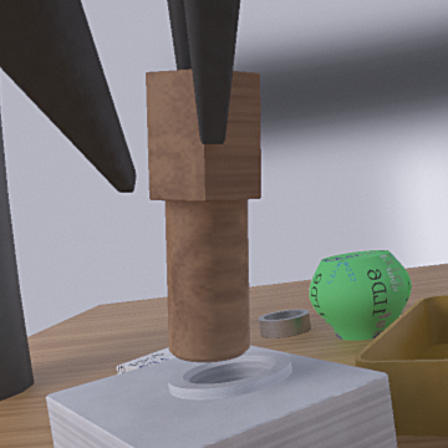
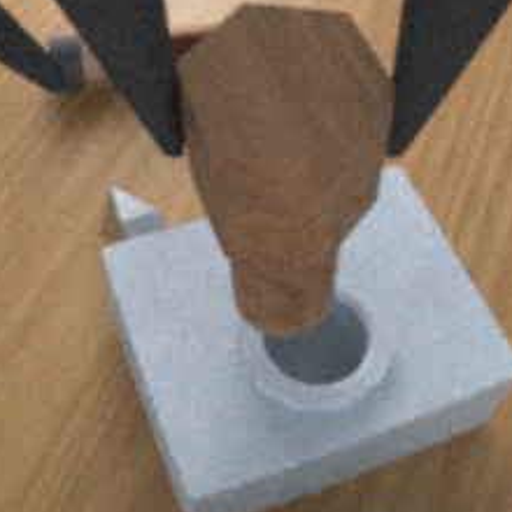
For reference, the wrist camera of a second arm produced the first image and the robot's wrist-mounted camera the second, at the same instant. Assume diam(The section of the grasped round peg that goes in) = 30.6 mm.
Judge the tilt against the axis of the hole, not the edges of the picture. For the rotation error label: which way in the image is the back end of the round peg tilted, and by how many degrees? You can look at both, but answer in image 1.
Right, 7°
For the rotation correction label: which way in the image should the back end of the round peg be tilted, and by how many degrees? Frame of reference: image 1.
Left, 7°
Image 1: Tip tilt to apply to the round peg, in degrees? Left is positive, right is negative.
-7°
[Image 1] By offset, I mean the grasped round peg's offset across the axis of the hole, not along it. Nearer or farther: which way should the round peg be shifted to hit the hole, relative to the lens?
Farther
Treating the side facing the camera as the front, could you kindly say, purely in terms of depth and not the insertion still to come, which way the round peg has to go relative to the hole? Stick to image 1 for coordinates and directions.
Toward the back
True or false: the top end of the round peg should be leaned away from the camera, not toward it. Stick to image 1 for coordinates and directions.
True
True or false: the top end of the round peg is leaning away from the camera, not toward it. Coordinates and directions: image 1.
False
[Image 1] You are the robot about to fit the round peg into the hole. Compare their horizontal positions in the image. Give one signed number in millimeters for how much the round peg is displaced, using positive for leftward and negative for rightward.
+6.7 mm
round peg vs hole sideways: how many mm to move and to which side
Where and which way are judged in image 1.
6.7 mm, right
